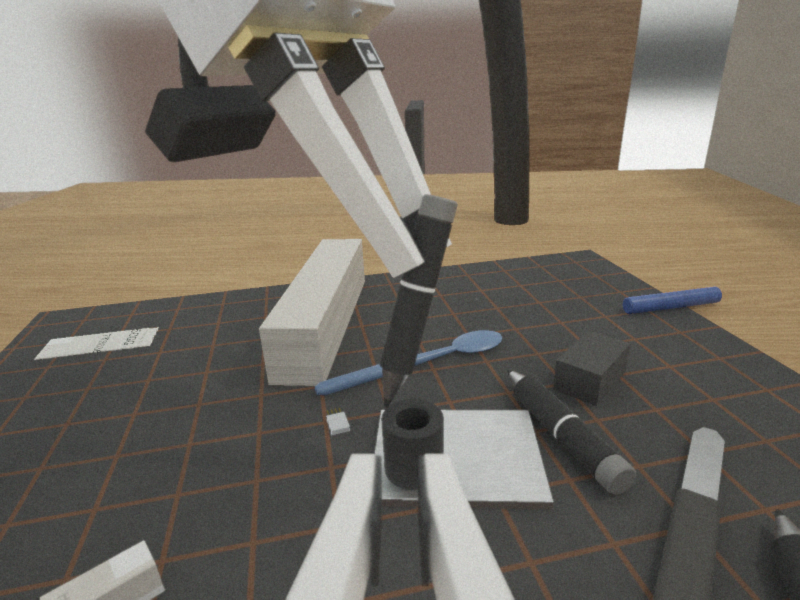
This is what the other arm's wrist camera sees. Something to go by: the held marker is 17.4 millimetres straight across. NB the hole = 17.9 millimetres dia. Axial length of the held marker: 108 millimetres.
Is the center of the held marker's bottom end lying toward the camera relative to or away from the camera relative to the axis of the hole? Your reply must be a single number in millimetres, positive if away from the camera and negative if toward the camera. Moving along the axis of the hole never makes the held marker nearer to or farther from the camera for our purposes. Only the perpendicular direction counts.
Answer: 6.9

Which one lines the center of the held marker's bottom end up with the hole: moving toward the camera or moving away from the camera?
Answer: Toward

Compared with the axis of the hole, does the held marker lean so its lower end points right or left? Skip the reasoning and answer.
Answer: Left

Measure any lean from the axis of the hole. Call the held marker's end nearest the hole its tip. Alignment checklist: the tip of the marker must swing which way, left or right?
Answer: right

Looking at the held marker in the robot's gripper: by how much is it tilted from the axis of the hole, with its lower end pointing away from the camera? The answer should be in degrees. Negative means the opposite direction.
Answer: -15

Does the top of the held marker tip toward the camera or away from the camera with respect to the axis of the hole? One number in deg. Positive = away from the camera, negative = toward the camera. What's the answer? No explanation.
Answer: 15

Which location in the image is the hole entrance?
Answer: [412, 417]

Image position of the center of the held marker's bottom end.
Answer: [385, 407]

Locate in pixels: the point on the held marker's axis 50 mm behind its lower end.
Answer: [410, 314]

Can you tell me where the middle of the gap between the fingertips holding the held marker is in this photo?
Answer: [423, 260]

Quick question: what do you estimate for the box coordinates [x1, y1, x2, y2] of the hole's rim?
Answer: [394, 406, 430, 428]

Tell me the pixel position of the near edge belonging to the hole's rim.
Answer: [413, 428]

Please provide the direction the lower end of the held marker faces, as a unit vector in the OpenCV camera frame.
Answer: [-0.25, 0.96, 0.16]

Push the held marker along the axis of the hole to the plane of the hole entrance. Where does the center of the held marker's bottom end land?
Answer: [386, 409]
